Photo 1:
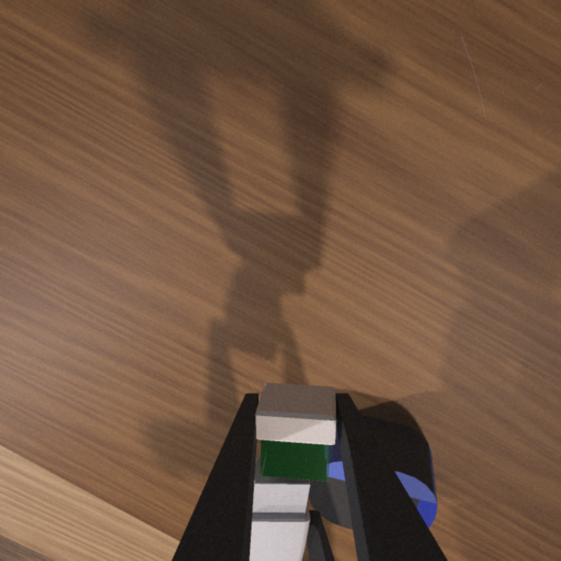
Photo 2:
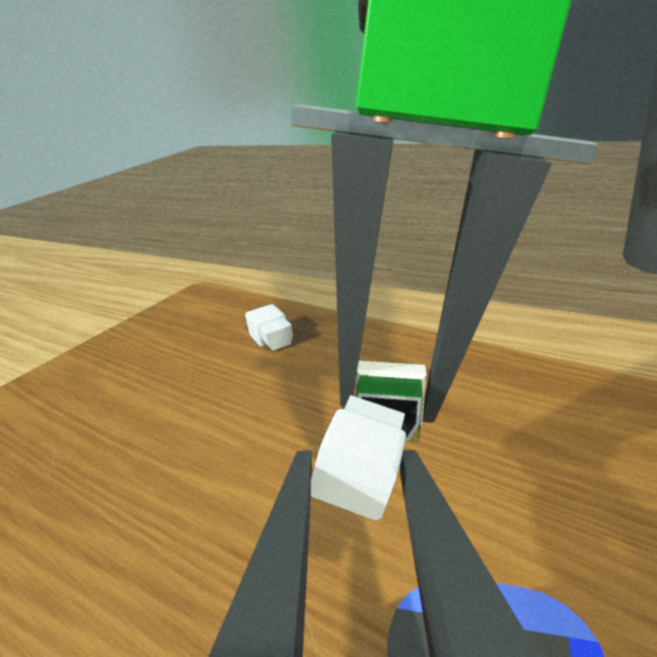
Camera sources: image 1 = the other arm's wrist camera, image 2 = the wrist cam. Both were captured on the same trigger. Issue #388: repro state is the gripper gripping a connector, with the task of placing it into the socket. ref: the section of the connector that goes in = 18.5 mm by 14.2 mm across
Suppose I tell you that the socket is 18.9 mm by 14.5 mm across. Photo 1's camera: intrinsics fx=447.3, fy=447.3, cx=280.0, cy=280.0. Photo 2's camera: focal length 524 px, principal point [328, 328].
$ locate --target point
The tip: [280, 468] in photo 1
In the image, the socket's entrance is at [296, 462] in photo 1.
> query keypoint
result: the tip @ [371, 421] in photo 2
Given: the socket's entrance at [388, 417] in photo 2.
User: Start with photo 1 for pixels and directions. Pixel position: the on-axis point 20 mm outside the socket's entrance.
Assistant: [295, 510]

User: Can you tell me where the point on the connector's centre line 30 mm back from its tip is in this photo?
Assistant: [270, 535]

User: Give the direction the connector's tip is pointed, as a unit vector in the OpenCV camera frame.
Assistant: [0.12, -0.95, -0.30]

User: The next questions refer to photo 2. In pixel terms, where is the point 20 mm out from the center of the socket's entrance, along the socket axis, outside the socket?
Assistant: [386, 449]

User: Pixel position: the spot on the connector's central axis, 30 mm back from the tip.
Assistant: [353, 476]

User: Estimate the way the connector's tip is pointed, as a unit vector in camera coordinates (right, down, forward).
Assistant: [0.25, -0.35, 0.90]

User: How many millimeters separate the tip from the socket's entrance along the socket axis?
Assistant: 3 mm

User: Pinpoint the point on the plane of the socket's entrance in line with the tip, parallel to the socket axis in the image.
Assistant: [372, 417]

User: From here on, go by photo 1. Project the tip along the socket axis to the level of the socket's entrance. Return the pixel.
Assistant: [280, 460]

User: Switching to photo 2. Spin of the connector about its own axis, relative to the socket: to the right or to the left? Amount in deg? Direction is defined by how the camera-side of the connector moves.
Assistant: right, 13°

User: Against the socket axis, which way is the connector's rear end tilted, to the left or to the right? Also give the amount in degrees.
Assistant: left, 7°

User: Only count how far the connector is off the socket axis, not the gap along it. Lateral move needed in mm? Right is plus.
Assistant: 5 mm

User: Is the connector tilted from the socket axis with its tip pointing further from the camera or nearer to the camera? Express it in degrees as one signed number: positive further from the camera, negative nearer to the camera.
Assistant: -2

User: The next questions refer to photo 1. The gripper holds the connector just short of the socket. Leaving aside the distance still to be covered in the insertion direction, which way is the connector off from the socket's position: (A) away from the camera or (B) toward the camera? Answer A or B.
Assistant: A

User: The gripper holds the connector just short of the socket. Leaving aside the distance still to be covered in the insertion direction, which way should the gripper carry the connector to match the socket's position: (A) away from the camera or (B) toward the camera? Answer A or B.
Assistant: B

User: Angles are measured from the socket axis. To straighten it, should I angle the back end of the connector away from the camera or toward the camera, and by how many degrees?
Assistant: Toward the camera, 3 degrees

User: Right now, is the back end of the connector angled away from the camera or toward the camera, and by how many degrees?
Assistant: Away from the camera, 3 degrees

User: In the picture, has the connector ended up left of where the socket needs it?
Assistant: Yes
